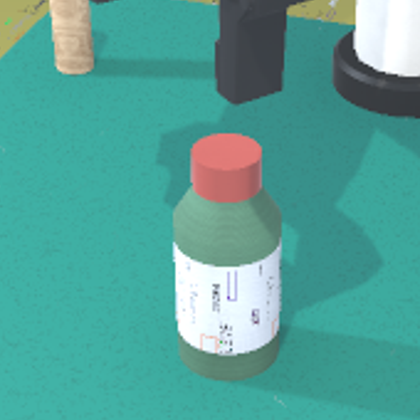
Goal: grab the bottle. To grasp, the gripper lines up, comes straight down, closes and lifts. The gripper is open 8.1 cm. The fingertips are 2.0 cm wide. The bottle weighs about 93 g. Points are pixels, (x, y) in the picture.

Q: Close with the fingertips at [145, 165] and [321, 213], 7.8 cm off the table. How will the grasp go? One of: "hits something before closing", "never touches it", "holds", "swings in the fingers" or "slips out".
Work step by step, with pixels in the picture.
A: Way in: clear.
The fingers overlap it by 2.3 cm from their tips.
Width at the pads: 3.4 cm
Once gripped, the pads press on it about 30° from head-on.
Weight: about 93 g
Center of mass: [228, 267], 0.7 cm horizontally from the middle of where it's gripped
The pads can hold that.
Answer: holds
